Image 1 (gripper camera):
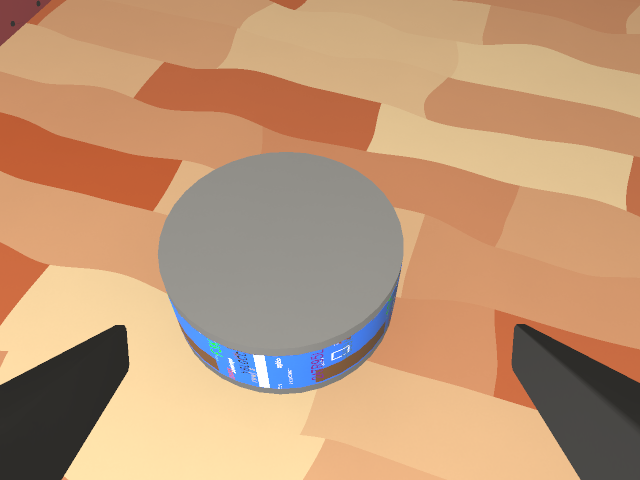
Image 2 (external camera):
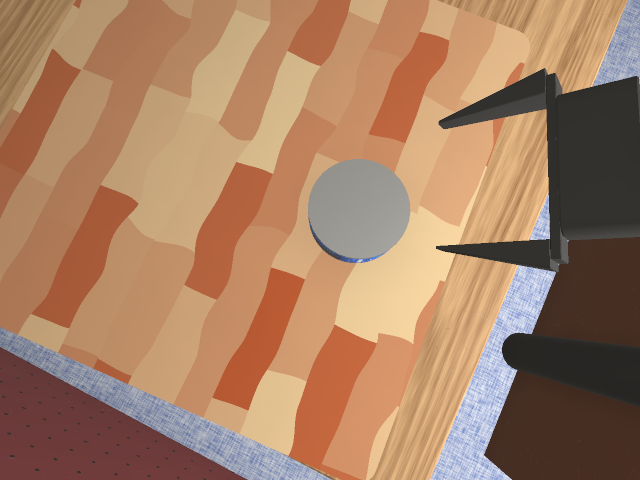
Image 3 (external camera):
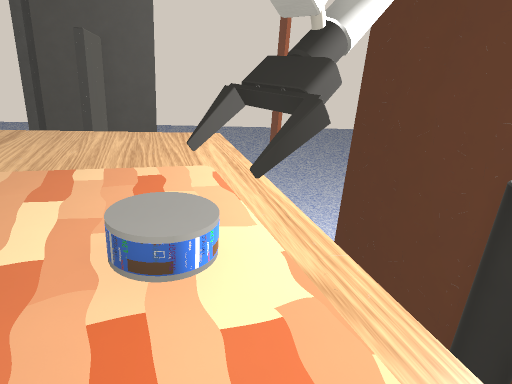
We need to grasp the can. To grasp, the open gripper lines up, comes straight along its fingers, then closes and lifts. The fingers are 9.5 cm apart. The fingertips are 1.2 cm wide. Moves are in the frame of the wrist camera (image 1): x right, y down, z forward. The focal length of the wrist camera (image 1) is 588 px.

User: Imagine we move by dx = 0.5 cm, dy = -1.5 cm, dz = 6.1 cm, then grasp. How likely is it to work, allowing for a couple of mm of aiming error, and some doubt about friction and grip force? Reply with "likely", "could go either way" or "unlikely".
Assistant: unlikely

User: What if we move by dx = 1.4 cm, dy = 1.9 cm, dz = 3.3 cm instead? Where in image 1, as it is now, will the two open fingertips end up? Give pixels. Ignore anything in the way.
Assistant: [208, 388] and [521, 387]

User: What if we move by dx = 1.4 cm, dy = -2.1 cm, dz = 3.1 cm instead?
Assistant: [208, 259] and [525, 258]
